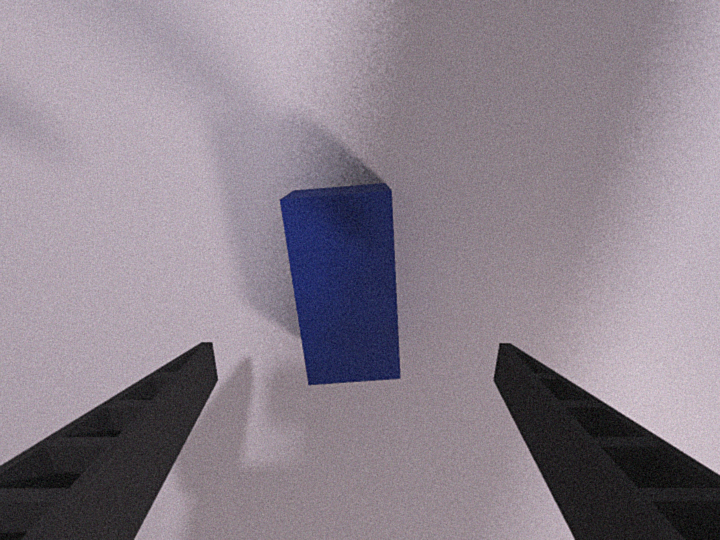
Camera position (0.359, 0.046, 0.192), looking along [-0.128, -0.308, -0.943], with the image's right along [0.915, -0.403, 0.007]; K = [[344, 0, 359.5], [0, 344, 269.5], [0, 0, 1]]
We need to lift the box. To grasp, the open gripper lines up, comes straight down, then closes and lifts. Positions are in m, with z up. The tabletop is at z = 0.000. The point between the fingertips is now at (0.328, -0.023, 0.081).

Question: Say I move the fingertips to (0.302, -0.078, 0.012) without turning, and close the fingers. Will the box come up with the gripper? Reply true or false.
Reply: false

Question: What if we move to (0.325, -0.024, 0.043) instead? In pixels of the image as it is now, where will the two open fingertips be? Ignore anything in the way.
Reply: (241, 319) and (460, 320)

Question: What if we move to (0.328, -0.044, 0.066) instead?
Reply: (254, 377) and (496, 378)

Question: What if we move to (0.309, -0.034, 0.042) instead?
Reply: (224, 345) and (435, 346)

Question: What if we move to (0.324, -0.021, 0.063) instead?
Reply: (221, 336) and (469, 337)

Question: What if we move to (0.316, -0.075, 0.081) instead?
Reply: (256, 466) and (503, 466)

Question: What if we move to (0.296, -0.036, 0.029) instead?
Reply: (214, 345) and (409, 346)

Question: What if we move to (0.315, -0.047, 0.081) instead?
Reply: (219, 419) and (482, 419)

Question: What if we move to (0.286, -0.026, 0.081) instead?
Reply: (126, 404) and (394, 404)
